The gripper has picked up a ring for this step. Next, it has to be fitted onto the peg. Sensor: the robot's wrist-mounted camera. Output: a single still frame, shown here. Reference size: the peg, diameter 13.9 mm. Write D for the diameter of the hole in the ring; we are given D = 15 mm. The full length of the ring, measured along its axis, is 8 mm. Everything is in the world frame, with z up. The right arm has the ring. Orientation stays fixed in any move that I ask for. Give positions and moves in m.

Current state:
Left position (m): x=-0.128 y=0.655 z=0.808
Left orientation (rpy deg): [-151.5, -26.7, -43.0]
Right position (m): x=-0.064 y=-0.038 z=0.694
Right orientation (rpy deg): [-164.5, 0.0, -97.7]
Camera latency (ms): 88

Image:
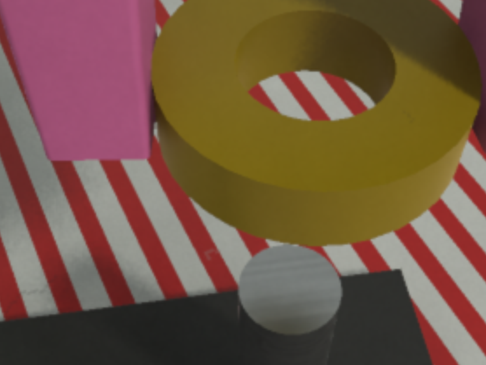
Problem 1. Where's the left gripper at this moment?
x=-0.128 y=0.655 z=0.808
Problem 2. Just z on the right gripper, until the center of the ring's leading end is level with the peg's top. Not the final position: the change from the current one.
x=0.000 y=0.000 z=-0.033
